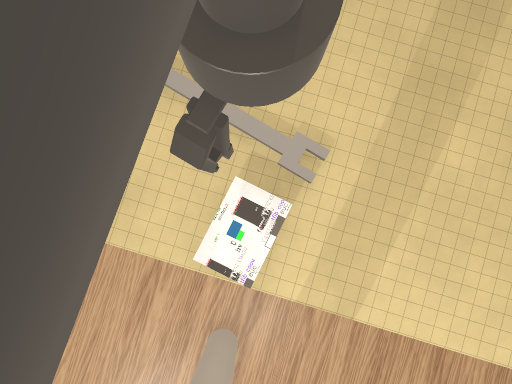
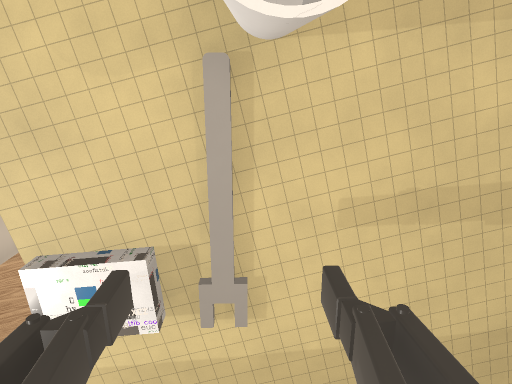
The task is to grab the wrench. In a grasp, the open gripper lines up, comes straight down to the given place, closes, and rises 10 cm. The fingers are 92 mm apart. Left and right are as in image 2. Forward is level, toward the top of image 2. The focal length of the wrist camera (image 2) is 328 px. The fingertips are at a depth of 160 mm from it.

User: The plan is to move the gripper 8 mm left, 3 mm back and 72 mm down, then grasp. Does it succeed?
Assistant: Yes
